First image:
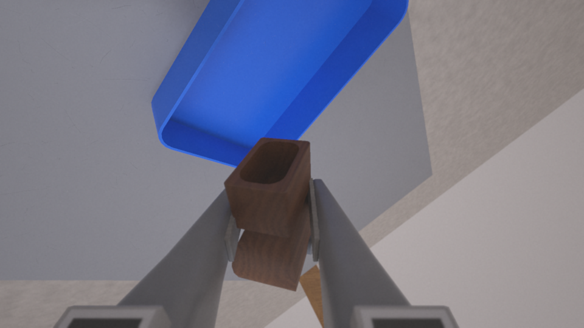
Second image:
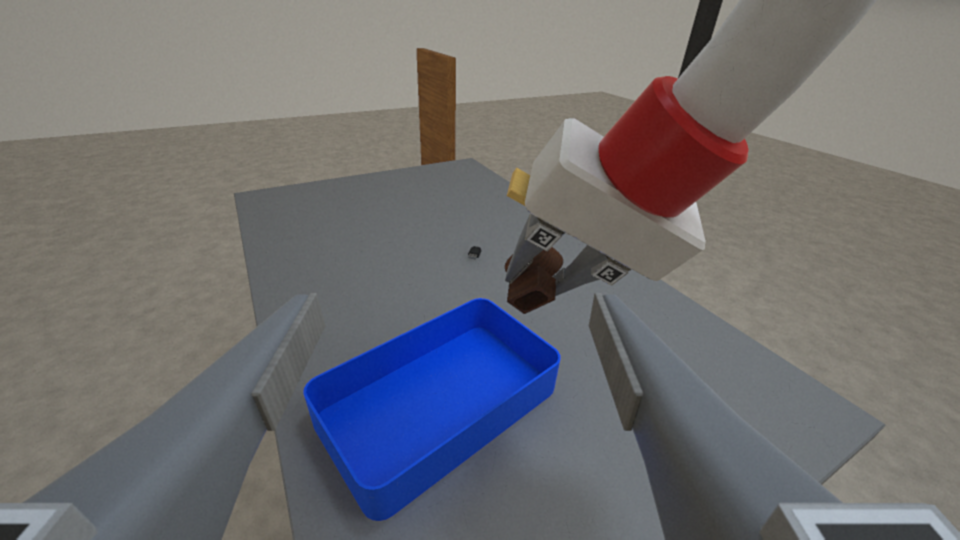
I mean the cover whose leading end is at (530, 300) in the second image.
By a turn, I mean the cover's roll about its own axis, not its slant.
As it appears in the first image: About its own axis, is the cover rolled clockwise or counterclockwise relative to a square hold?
clockwise
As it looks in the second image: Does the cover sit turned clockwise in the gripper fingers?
yes
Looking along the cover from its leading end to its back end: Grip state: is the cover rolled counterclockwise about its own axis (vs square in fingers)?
no
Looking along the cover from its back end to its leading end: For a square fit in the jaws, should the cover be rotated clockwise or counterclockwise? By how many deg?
clockwise, 16 deg
